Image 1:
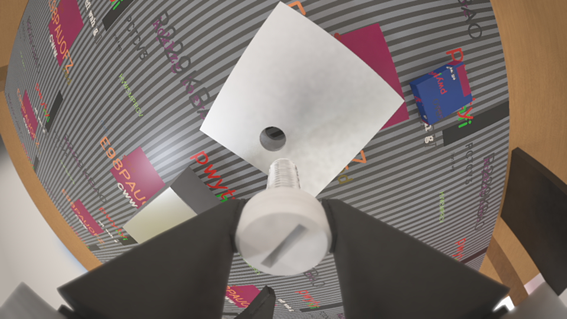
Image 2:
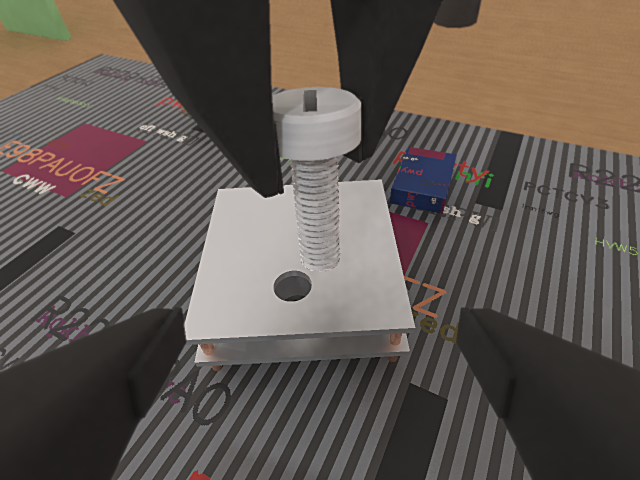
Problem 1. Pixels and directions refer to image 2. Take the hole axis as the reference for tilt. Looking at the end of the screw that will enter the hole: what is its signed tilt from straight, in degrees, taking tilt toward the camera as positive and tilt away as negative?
9°

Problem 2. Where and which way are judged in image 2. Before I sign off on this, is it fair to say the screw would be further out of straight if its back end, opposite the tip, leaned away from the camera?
Yes

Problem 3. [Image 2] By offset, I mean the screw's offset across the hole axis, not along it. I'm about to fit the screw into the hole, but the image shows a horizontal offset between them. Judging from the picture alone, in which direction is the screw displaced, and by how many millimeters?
Right, 12.9 mm.

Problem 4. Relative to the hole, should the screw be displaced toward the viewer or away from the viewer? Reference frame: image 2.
Away from the viewer

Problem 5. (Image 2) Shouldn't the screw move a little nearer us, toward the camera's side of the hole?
No
